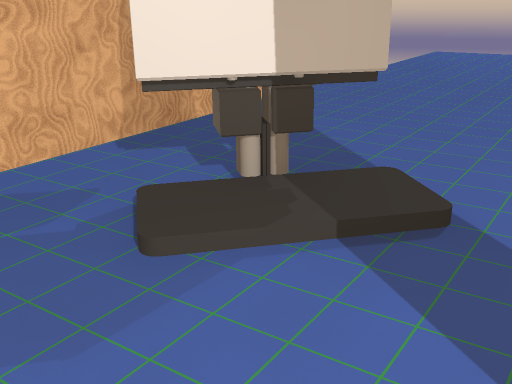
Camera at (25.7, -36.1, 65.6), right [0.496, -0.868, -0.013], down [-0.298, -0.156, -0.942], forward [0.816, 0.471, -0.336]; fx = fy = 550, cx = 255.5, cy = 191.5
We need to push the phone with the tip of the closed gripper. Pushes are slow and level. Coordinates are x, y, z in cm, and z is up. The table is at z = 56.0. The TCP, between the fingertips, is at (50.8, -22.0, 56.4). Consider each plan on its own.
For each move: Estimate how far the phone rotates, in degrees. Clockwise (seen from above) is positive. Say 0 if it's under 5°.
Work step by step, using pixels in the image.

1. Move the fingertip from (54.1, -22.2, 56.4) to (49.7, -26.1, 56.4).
Center of mass: (287, 204)
Path: (291, 158) to (323, 190)
Looking along the push, its line passes 2.3 cm left of the center of mass.
Pushing on the left turns it clockwise.
Answer: 15

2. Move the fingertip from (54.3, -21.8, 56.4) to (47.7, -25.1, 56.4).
Center of mass: (287, 204)
Path: (287, 155) to (286, 198)
The line of the push goes through the center of mass.
That leaves almost no lever to turn it.
Answer: 0

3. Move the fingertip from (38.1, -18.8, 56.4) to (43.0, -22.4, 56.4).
Center of mass: (287, 204)
Path: (29, 248) to (182, 222)
The line of the push goes through the center of mass.
That leaves almost no lever to turn it.
Answer: 0

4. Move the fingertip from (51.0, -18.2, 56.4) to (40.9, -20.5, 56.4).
Center of mass: (287, 204)
Path: (206, 162) to (114, 231)
Looking along the push, its line passes 6.1 cm right of the center of mass.
Pushing on the right turns it counterclockwise.
Answer: -33

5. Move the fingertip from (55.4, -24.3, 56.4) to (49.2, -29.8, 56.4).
Center of mass: (287, 204)
Path: (332, 157) to (392, 205)
Looking along the push, its line passes 4.6 cm left of the center of mass.
Pushing on the left turns it clockwise.
Answer: 35

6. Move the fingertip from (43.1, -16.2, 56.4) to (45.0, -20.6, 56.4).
Center of mass: (287, 204)
Path: (79, 198) to (175, 201)
Looking along the push, its line passes 0.1 cm left of the center of mass.
That leaves almost no lever to turn it.
Answer: 0

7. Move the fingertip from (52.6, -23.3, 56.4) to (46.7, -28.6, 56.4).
Center of mass: (287, 204)
Path: (297, 166) to (348, 219)
Looking along the push, its line passes 2.1 cm left of the center of mass.
Pushing on the left turns it clockwise.
Answer: 40

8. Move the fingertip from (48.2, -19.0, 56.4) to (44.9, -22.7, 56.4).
Center of mass: (287, 204)
Path: (189, 177) to (210, 209)
Looking along the push, its line passes 3.5 cm right of the center of mass.
Pushing on the right turns it counterclockwise.
Answer: -25
